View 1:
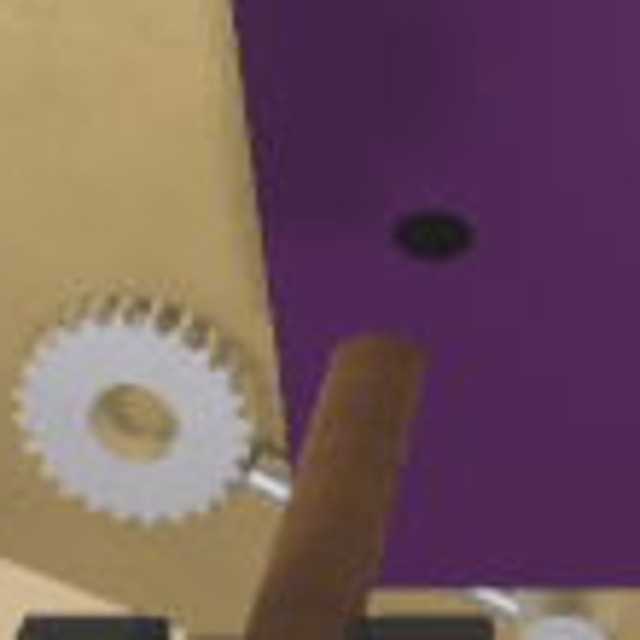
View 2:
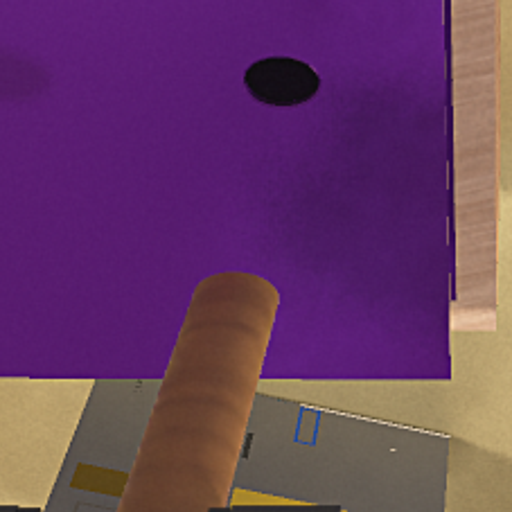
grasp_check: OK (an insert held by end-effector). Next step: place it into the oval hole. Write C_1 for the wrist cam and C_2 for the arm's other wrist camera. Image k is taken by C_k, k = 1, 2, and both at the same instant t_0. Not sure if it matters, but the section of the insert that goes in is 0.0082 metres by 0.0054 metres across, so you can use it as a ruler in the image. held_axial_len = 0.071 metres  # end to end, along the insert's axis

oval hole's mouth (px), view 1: (432,237)
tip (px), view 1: (378,361)
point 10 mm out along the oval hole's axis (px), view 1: (422,274)
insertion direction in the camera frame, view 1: [0.00, -0.57, 0.82]
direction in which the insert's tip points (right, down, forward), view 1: [0.00, -0.59, 0.81]
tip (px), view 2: (236,297)
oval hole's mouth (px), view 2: (281,82)
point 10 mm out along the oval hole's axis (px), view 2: (271,115)
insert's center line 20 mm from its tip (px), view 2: (205,396)
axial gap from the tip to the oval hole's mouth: 42.0 mm
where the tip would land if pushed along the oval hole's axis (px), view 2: (283,131)
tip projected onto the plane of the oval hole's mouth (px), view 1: (430,185)

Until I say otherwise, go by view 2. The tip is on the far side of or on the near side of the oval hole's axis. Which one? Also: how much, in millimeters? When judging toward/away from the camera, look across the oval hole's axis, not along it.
5.5 mm to the far side

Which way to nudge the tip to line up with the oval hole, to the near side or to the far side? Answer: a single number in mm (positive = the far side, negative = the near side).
-5.5

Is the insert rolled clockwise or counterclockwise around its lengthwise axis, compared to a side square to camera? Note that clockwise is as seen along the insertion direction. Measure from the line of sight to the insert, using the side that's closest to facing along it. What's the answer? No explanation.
counterclockwise

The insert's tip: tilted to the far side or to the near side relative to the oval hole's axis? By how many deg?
2 degrees to the far side

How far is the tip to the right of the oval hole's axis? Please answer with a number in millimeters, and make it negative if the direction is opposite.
+1.8

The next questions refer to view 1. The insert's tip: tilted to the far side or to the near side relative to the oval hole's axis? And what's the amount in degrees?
2 degrees to the near side

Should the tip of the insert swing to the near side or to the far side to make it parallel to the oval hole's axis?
far side

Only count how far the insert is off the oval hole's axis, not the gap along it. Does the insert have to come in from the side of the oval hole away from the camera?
No
